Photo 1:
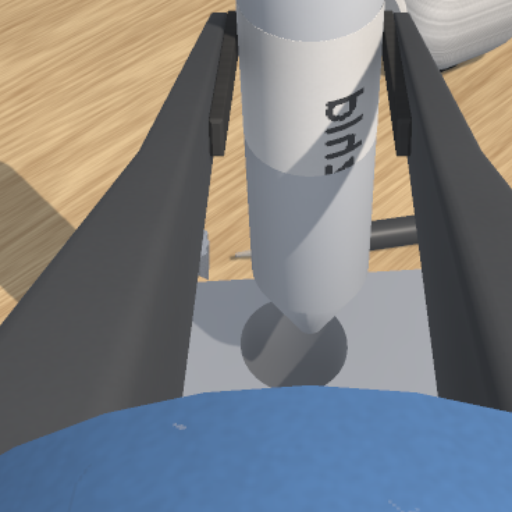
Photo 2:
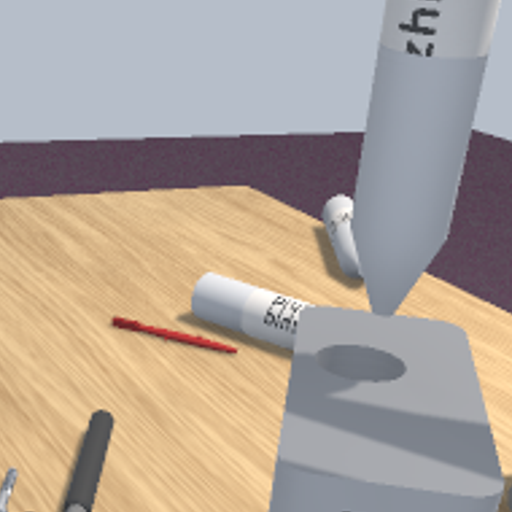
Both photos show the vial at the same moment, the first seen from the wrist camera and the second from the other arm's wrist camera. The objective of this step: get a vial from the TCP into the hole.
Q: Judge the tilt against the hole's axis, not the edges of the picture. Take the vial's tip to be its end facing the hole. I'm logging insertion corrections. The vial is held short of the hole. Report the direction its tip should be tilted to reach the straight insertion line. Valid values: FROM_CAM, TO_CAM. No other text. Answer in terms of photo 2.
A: TO_CAM
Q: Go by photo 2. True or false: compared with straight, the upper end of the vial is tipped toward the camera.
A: True
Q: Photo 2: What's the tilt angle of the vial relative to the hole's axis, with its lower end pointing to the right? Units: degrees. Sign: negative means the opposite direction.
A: 0
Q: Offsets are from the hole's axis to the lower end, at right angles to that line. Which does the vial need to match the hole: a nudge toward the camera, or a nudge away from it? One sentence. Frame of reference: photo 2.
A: It needs a nudge toward the camera.
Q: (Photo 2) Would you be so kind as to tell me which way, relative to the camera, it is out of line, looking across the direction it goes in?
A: Away from the camera
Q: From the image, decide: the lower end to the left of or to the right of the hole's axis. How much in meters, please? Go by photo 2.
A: Right, 0.003 m
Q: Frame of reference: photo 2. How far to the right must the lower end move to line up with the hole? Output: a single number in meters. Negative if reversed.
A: -0.003
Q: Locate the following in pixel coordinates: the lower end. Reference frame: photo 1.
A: x=310, y=321
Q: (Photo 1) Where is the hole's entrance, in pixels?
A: x=294, y=343
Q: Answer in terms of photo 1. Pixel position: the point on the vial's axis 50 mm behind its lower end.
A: x=310, y=174
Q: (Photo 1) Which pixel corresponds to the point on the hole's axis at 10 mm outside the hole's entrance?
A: x=297, y=319
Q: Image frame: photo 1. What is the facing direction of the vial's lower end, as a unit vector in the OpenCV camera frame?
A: [0.00, 0.74, 0.67]
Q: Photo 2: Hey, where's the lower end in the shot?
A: x=382, y=311
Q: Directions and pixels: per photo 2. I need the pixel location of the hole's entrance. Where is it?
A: x=360, y=362
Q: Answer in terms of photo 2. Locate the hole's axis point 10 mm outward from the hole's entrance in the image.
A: x=367, y=327
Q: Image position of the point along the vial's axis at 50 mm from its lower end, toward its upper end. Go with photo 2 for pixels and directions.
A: x=421, y=112
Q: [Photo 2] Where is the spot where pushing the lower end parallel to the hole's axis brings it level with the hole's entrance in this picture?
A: x=372, y=361
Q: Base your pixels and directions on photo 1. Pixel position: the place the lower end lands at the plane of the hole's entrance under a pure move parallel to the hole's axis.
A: x=305, y=356
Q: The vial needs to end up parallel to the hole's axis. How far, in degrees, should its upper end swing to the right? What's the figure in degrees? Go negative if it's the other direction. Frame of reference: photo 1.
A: 4
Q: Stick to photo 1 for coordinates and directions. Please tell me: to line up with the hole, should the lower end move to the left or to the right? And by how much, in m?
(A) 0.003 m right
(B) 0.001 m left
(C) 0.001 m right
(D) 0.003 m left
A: D
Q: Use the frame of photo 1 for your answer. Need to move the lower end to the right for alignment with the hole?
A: No
